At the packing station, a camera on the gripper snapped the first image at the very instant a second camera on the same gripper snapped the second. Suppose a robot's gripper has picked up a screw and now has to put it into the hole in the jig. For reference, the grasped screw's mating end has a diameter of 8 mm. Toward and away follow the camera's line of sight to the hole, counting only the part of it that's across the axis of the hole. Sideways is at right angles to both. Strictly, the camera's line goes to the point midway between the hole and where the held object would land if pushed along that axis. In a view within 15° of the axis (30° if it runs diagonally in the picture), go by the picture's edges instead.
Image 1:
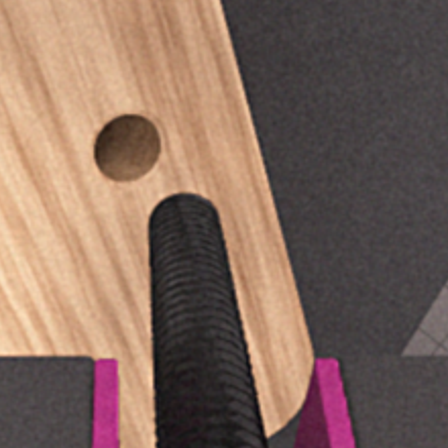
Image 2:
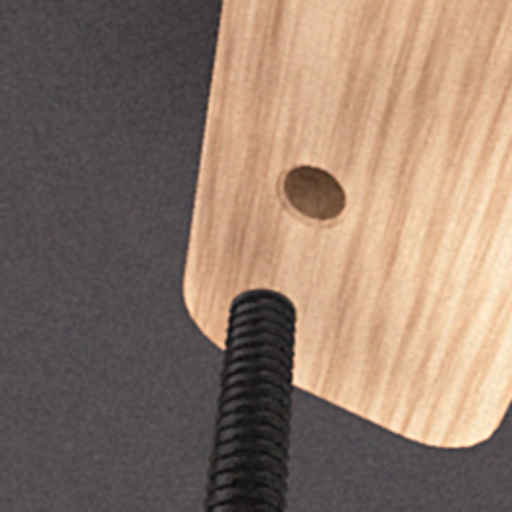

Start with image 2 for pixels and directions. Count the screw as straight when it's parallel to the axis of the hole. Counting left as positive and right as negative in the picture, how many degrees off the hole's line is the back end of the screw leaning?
-20°

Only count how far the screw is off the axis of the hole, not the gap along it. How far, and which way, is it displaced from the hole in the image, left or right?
1.6 mm right

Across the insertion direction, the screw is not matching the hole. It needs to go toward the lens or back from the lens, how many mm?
Back from the lens, 1.3 mm.
